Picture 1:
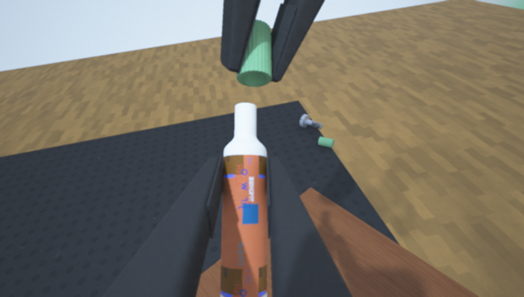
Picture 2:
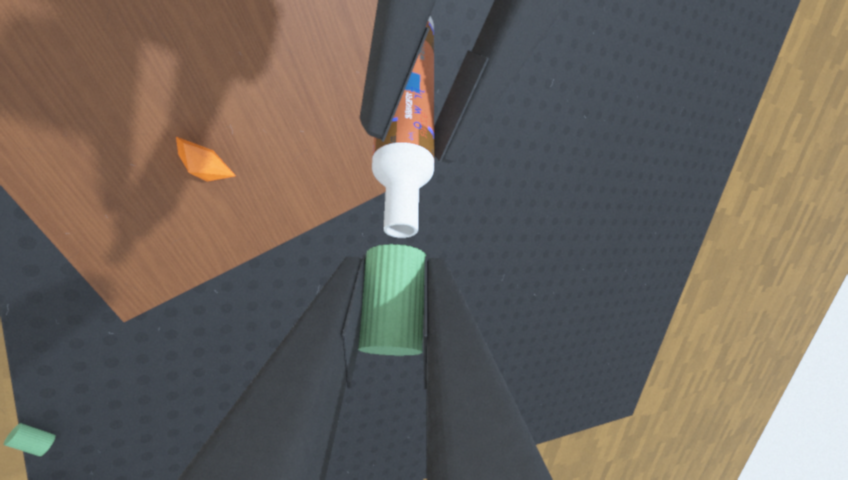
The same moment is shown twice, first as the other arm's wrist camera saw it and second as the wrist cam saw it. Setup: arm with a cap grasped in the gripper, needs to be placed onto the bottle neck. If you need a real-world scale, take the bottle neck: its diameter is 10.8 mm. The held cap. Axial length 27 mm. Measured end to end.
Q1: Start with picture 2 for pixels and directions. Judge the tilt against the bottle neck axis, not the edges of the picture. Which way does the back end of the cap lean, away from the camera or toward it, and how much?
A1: Away from the camera, 3 degrees.

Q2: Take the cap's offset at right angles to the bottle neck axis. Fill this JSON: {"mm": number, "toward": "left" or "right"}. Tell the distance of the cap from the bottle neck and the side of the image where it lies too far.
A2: {"mm": 1.0, "toward": "left"}

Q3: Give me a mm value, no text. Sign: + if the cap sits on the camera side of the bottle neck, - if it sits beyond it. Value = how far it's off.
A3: 7.8
